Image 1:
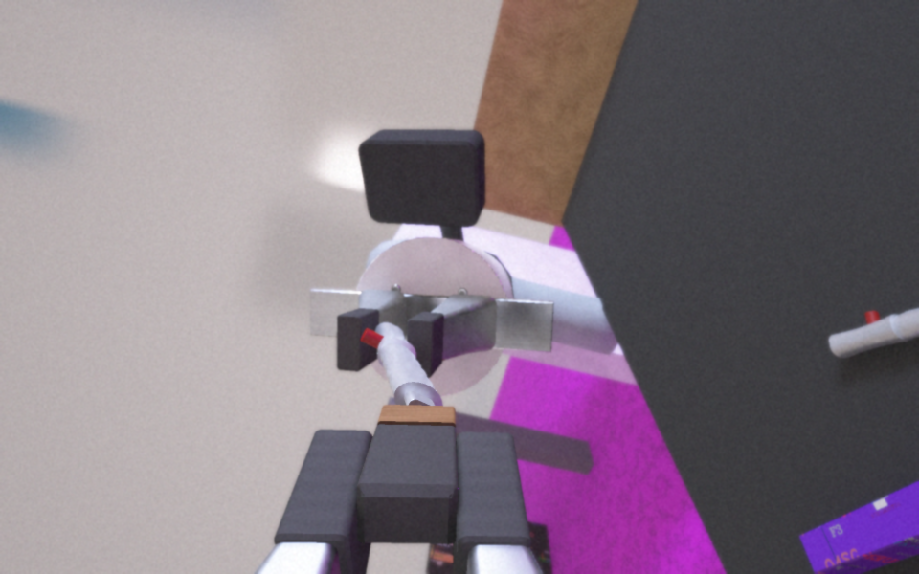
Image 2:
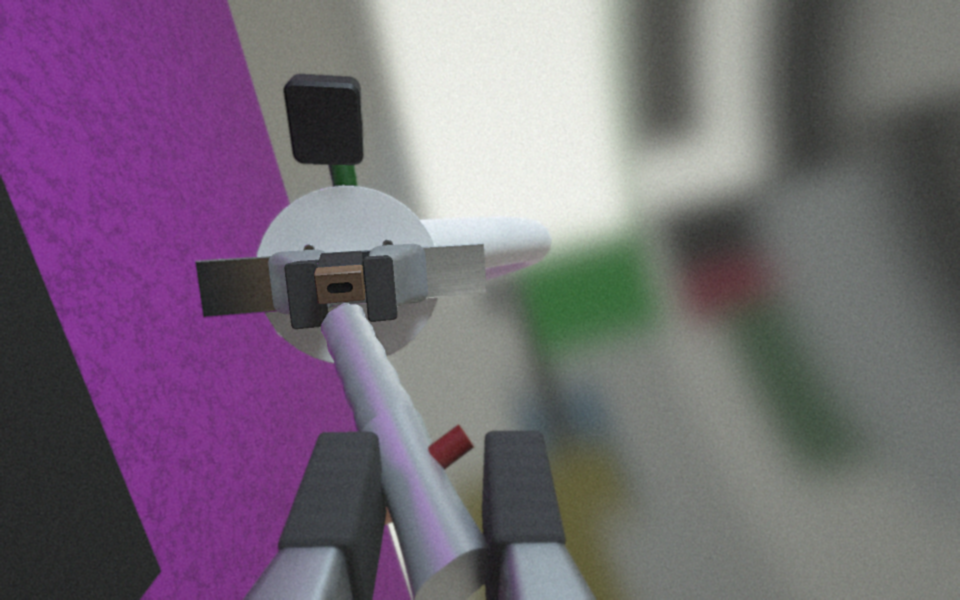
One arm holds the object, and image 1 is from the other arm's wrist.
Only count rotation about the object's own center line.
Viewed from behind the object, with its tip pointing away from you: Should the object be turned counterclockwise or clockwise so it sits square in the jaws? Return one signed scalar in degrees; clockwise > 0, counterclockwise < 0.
26

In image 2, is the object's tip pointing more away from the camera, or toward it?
away

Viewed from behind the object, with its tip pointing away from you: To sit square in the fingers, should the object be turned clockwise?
yes

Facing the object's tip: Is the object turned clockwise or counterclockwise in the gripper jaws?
clockwise

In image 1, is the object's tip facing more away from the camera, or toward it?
toward
